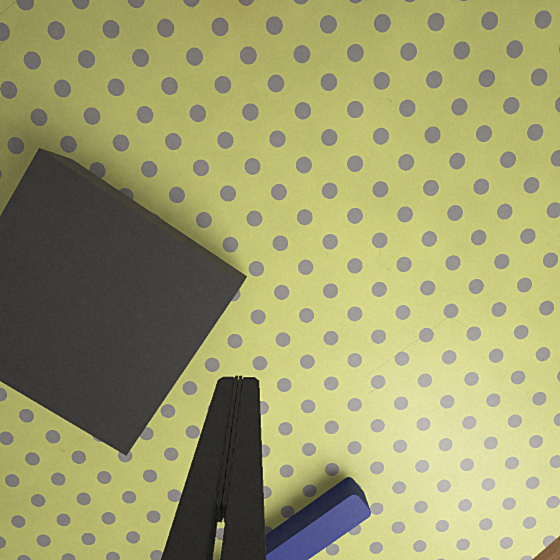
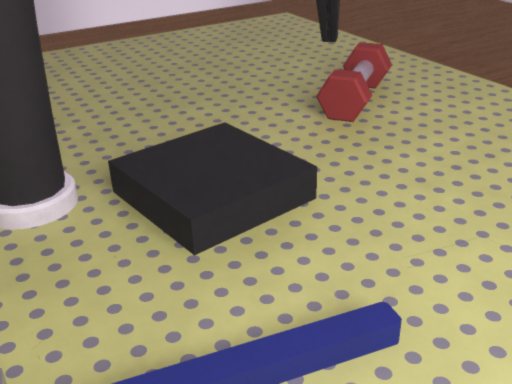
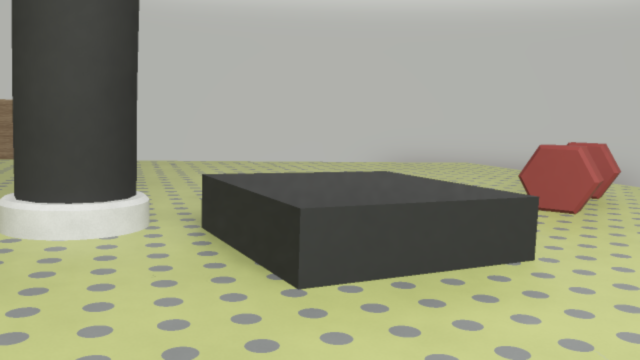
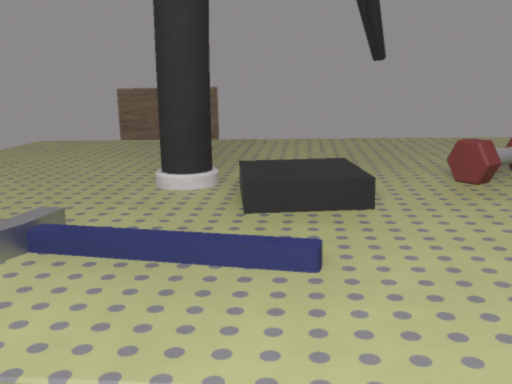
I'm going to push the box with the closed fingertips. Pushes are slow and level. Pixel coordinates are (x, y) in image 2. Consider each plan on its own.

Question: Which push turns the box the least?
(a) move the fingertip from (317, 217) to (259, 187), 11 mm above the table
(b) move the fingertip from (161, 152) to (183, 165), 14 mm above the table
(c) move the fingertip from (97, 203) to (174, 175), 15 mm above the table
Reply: (b)

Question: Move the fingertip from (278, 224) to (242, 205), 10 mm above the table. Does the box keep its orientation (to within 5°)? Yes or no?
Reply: Yes

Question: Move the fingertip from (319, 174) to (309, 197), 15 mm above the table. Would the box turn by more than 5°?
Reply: Yes.

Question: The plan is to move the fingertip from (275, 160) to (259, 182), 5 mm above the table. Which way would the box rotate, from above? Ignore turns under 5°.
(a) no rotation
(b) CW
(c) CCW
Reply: b

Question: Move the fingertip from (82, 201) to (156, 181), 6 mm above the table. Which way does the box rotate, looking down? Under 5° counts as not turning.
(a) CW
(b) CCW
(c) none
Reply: a

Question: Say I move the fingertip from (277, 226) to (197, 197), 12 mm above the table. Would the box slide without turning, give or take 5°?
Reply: No

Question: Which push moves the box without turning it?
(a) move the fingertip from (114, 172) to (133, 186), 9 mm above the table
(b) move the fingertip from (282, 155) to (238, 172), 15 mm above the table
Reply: (b)
